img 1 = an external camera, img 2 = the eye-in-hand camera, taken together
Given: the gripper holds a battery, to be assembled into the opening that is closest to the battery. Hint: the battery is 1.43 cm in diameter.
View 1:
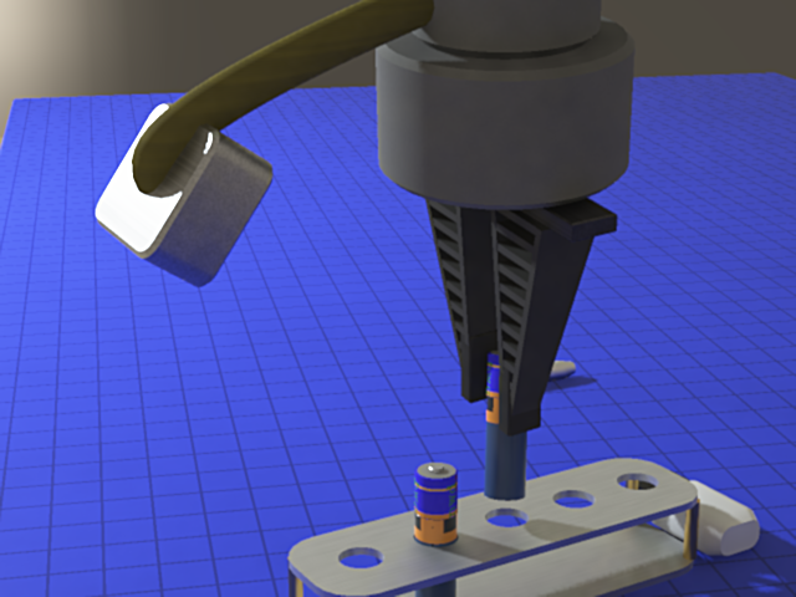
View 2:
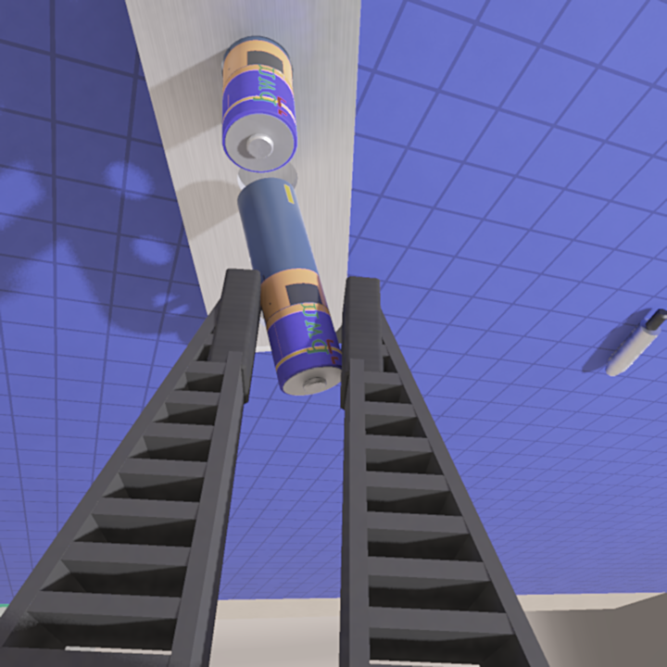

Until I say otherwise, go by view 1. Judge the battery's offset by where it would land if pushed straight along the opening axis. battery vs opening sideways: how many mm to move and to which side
1 mm, right
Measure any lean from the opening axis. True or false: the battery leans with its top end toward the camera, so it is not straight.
False
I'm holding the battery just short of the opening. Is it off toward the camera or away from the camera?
It's off toward the camera.
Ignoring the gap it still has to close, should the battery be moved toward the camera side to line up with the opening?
No
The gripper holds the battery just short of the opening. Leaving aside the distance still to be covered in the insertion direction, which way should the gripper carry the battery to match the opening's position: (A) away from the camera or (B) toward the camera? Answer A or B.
A
